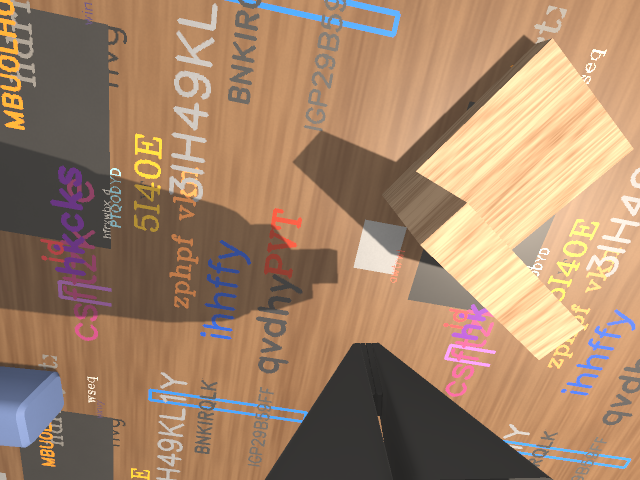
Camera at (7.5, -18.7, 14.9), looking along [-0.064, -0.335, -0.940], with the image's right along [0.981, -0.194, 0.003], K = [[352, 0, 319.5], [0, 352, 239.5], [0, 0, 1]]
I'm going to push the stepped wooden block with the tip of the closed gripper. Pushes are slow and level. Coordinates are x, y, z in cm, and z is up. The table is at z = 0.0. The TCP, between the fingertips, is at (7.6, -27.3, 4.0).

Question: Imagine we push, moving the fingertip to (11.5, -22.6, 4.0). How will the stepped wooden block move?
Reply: It slides, and turns clockwise by about 30° (seen from above).

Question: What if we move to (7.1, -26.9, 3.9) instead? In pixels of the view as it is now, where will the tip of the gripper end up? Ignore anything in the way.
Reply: (350, 344)

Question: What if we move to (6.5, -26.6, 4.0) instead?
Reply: (333, 342)
